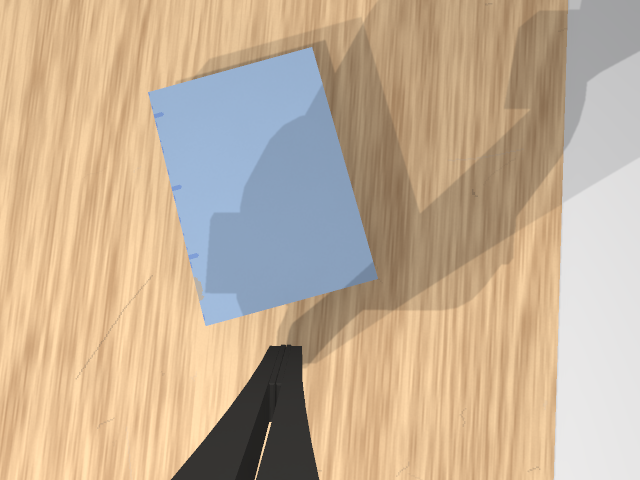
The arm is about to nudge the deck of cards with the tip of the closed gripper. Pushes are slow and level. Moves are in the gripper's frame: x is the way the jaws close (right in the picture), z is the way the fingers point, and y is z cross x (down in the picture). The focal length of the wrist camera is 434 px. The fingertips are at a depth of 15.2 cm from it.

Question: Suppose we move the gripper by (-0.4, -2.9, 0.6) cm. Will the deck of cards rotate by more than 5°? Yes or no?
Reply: No
